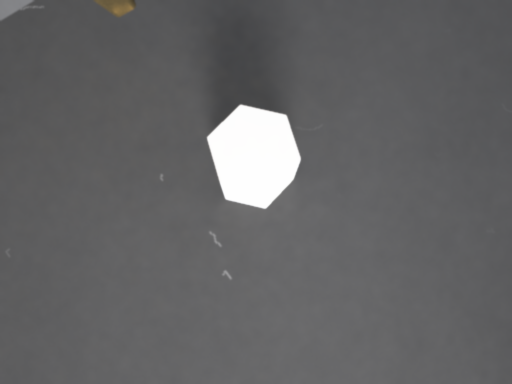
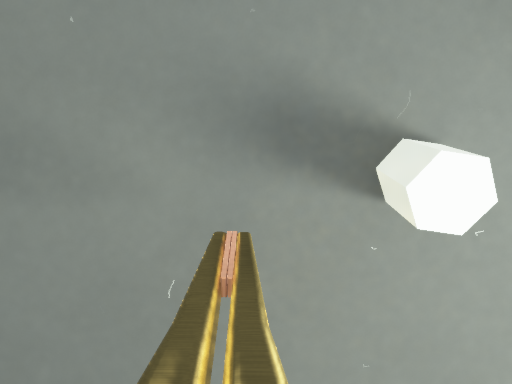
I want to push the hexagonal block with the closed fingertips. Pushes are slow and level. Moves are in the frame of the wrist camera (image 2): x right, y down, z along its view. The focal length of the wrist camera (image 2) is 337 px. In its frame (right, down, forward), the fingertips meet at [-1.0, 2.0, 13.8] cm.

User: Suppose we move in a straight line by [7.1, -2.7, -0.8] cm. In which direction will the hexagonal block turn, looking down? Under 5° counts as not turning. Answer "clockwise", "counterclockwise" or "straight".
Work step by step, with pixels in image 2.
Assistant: The push goes from [232, 239] to [415, 172].
In image 2, it goes mostly right.
The center of mass is at [430, 182]. Projected to the push's height, it's at [443, 190].
The push's line passes above the center of mass.
Pushing right, above the center of mass, turns it clockwise.
Answer: clockwise
